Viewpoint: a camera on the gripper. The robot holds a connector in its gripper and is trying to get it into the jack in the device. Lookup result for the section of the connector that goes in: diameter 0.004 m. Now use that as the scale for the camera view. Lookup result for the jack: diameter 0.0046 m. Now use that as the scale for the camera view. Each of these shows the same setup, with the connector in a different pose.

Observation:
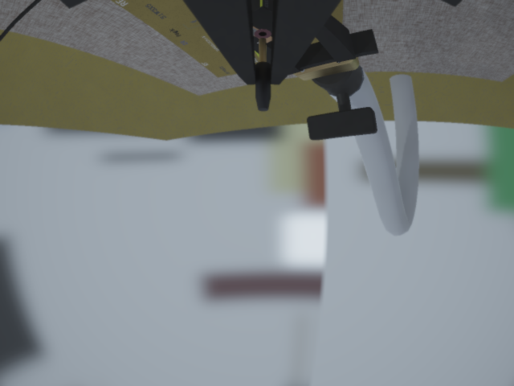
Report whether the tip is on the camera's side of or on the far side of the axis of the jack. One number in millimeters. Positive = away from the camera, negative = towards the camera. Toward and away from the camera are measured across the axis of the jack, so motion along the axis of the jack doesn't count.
0.0

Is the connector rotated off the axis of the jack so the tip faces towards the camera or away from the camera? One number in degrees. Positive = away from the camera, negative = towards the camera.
0

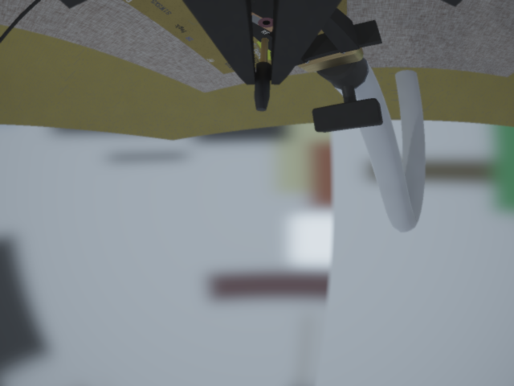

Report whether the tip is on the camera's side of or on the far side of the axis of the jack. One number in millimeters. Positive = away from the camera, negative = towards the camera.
+1.3

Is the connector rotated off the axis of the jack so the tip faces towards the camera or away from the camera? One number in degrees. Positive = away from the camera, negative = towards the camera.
0

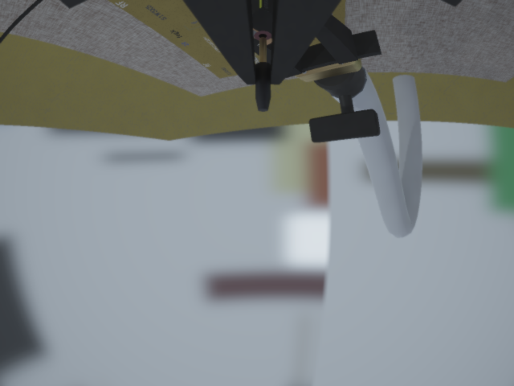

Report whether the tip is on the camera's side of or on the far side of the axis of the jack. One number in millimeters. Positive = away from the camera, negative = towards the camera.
+1.3

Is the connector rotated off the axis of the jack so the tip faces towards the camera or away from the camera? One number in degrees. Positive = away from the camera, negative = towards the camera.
-2

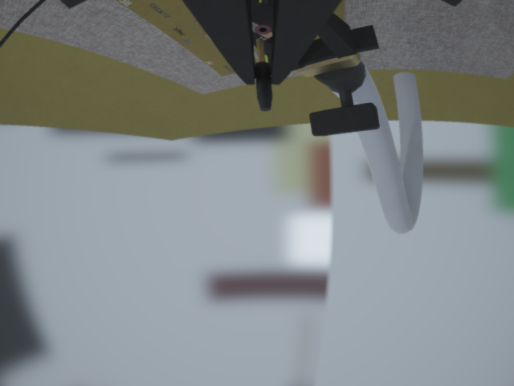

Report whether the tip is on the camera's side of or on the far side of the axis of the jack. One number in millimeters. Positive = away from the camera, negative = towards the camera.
-1.3

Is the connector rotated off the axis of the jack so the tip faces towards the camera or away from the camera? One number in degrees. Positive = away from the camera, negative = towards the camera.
0

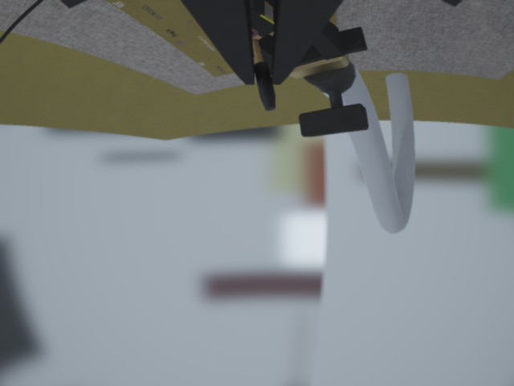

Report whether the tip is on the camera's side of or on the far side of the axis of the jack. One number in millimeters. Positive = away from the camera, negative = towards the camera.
-3.9

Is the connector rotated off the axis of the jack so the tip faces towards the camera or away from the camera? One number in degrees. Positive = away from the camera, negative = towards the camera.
+1

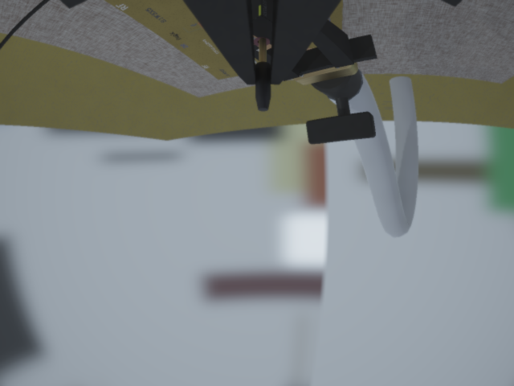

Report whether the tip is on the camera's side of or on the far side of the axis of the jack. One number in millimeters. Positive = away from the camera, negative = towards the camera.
-3.2

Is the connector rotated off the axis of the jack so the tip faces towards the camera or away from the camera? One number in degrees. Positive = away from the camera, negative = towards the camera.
0

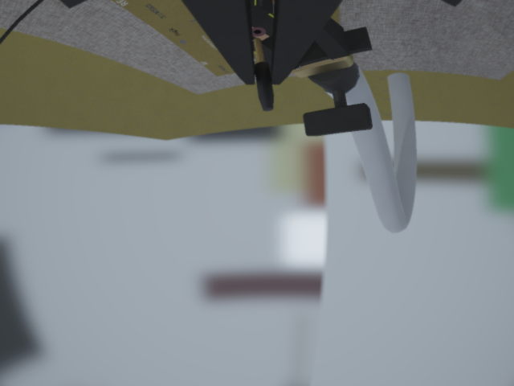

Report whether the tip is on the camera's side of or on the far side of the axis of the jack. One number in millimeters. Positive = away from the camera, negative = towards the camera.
-4.0

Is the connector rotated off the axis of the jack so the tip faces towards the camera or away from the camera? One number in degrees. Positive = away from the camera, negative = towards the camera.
0
